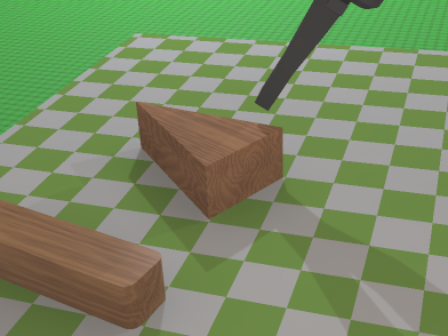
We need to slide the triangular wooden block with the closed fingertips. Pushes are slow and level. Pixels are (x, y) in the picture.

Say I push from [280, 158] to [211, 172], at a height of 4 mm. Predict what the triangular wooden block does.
It slides, and turns clockwise by about 30° (seen from above).
